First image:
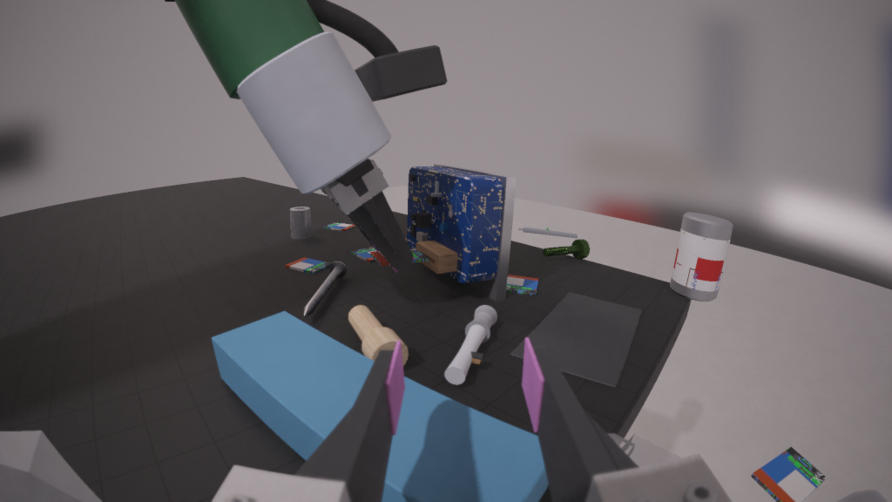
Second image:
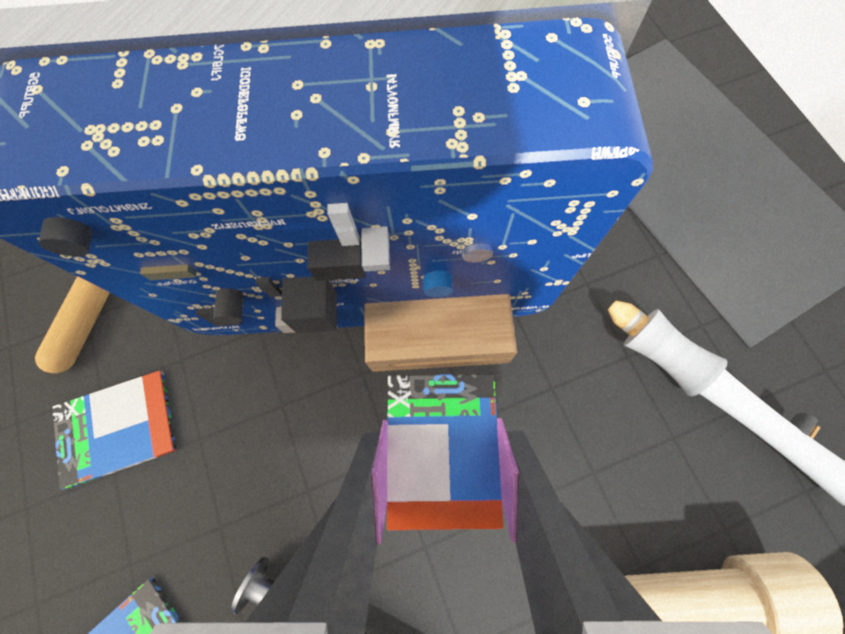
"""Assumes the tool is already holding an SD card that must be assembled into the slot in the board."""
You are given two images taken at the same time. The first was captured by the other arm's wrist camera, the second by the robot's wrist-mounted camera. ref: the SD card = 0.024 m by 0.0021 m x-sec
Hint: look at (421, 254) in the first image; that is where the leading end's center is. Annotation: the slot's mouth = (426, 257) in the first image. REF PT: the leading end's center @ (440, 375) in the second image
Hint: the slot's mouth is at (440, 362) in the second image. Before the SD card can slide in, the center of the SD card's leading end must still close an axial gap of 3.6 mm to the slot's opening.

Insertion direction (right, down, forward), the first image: [0.88, -0.10, 0.47]

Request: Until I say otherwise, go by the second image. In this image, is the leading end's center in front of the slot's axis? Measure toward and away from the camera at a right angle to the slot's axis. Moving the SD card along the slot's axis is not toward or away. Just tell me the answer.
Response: Yes

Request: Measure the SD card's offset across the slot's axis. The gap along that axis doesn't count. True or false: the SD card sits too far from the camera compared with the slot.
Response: False
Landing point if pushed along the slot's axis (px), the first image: (426, 253)
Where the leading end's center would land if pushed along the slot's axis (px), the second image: (439, 360)
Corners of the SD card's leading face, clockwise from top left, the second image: (388, 375), (493, 373), (492, 375), (389, 377)
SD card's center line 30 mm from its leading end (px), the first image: (378, 258)

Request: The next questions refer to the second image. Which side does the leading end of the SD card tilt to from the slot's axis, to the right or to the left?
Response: Right
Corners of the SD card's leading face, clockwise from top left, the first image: (414, 247), (428, 258), (428, 261), (414, 250)
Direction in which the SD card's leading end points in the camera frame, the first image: [0.90, -0.09, 0.43]

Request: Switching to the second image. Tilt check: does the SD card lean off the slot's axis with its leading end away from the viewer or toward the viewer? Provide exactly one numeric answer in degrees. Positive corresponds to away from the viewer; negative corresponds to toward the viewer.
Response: 0
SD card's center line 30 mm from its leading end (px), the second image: (444, 518)

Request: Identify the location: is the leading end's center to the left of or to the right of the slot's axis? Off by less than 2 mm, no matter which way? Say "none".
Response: none

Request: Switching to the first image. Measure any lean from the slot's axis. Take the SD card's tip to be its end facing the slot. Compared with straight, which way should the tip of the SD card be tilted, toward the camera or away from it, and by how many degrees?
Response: Away from the camera, 2°

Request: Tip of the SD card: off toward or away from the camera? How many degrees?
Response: Toward, 2°

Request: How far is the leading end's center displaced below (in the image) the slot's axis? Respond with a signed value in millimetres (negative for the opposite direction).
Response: -2

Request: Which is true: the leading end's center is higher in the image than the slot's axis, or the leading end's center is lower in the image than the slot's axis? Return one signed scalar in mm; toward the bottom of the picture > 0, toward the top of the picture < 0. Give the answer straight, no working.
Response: -2
